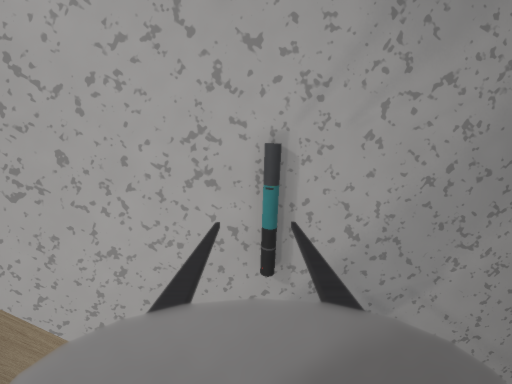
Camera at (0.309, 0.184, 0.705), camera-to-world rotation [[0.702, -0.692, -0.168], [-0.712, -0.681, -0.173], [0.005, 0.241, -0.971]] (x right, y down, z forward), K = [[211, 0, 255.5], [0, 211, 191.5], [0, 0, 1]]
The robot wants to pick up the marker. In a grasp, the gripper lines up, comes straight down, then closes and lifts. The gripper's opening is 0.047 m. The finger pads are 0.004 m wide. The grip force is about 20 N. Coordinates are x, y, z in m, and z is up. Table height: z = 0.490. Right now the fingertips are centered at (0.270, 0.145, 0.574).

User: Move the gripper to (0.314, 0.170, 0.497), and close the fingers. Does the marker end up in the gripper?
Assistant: Yes

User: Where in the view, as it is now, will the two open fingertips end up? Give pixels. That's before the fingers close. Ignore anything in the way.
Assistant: (244, 146) and (293, 145)

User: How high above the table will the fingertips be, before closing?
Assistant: 0.007 m
